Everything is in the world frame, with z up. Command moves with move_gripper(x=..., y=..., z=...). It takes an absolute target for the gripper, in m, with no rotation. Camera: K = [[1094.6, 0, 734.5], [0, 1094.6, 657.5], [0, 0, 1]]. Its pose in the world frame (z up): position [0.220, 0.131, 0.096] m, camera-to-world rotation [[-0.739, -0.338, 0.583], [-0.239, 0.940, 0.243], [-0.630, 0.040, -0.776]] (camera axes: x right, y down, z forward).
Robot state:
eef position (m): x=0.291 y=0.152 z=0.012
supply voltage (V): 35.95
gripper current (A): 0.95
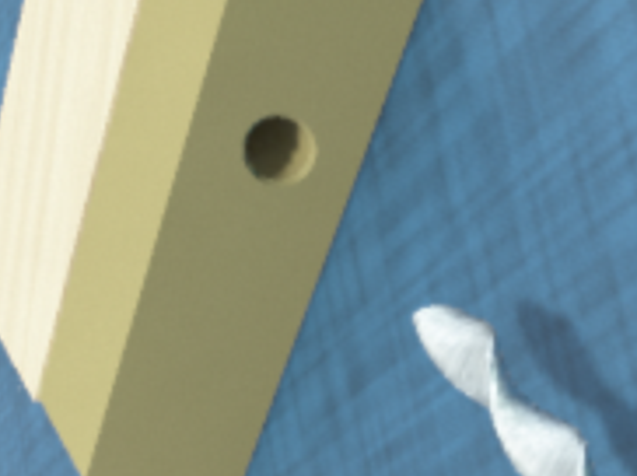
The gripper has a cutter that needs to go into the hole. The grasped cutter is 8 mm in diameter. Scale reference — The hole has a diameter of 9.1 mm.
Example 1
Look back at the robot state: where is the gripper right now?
x=0.291 y=0.152 z=0.012
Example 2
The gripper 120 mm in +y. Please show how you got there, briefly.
Now at x=0.291 y=0.152 z=0.012
Move by x=0.000 y=0.120 z=0.000
x: 0.291 + 0.000 = 0.291
y: 0.152 + 0.120 = 0.272
z: 0.012 + 0.000 = 0.012
So: move_gripper(x=0.291, y=0.272, z=0.012)
